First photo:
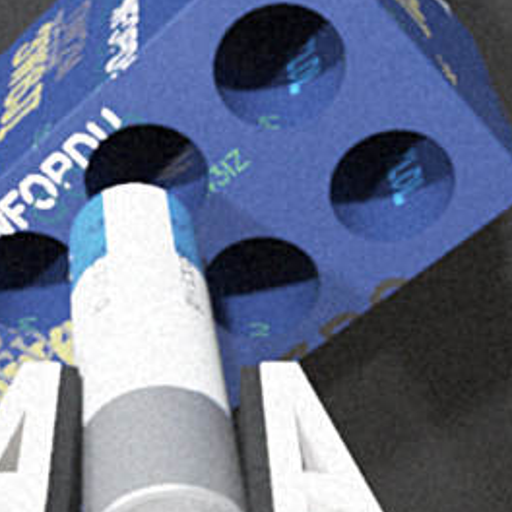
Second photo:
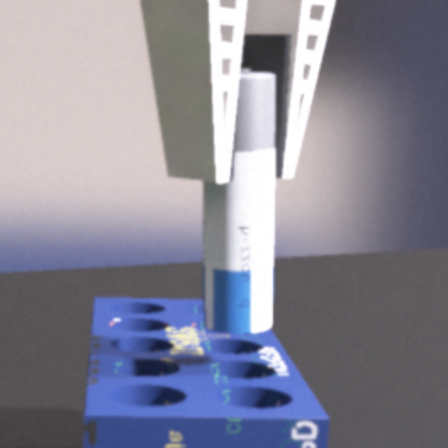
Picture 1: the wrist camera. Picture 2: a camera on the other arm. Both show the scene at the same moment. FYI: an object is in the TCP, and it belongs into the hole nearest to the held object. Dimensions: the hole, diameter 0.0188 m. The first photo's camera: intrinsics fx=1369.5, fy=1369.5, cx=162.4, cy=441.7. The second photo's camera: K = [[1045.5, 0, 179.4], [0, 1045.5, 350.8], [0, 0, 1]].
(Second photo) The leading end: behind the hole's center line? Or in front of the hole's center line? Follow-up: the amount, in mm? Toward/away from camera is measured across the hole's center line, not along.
Behind, 3.6 mm
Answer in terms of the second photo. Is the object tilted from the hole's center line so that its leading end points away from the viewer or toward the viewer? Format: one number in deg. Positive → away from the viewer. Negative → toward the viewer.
+4
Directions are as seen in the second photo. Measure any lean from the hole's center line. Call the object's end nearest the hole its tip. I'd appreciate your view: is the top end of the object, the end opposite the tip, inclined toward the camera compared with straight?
Yes
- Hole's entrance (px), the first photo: (146, 181)
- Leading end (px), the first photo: (133, 241)
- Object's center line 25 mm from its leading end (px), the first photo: (144, 340)
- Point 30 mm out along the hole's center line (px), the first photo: (144, 291)
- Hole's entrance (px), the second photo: (241, 369)
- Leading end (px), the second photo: (237, 324)
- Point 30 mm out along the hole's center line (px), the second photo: (247, 258)
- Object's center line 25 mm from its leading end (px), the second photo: (237, 232)
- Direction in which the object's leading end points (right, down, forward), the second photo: [0.01, 0.95, 0.30]
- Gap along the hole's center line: 11.3 mm
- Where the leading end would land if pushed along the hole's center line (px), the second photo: (235, 365)
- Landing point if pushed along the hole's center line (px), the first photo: (134, 202)
